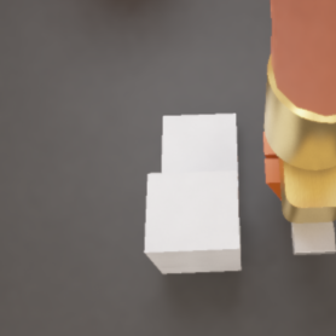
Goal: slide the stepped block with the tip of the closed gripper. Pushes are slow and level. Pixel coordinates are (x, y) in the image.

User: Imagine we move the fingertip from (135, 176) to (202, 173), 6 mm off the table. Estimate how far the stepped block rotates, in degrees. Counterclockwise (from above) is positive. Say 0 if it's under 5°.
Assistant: -34
